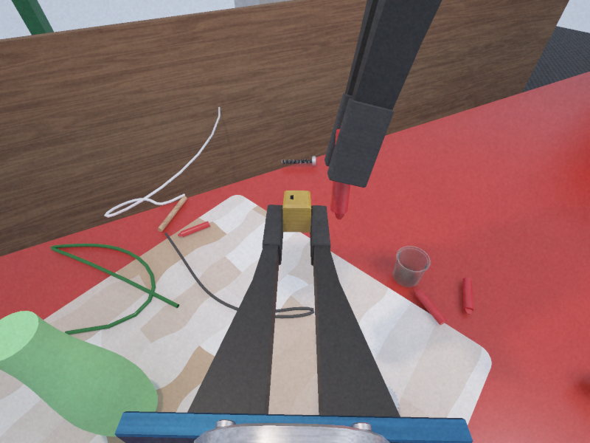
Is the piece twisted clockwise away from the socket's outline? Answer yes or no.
No

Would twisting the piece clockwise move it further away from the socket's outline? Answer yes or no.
No

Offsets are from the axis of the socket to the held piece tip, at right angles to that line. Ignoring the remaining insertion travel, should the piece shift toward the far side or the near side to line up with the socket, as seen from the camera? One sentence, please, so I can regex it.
It should shift toward the far side.

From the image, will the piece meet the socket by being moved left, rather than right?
Yes

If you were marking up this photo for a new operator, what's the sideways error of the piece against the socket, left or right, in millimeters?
Right, 24.0 mm
